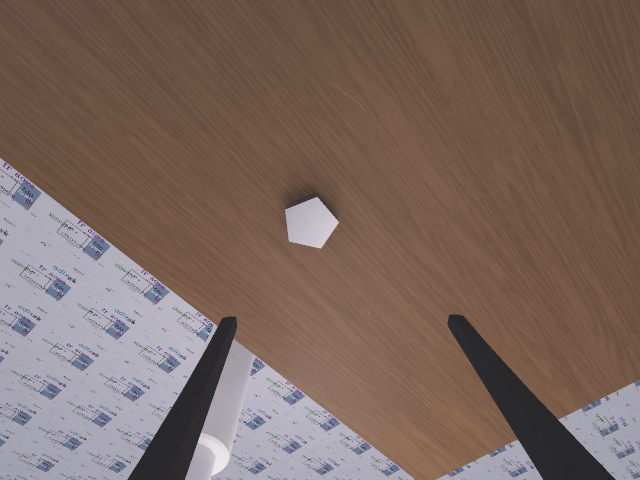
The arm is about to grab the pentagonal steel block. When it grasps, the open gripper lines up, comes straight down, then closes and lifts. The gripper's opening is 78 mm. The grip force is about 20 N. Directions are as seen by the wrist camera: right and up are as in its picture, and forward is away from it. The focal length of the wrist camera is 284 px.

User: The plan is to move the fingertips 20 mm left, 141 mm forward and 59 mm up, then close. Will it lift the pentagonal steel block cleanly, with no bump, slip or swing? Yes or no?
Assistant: Yes
